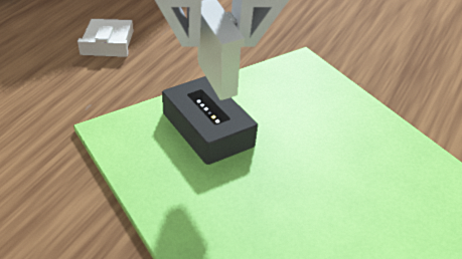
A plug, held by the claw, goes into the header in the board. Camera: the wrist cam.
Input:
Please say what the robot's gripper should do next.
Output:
Tilt the plug's tail end 5.6° farther from the camera, pivoting on its leading end. Roll it 8.9° counterclockwise, as seen from its tail end. Shift the plug 2.0 mm left and 5.6 mm farther from the camera. Then slide it straight in.

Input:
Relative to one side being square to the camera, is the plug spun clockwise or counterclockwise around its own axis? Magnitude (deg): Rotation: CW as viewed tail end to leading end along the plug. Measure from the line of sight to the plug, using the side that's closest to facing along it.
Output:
Counterclockwise, 22.6°
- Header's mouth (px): [208, 106]
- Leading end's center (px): [217, 79]
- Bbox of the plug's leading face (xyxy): [197, 58, 238, 101]
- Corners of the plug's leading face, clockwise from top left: [197, 63], [214, 58], [238, 96], [220, 101]
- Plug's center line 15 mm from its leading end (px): [218, 23]
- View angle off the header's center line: 53.0°
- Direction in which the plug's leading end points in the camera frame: [0.07, 0.57, 0.82]
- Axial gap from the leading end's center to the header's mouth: 12.3 mm
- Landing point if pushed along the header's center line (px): [215, 119]
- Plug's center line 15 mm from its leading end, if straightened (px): [220, 20]
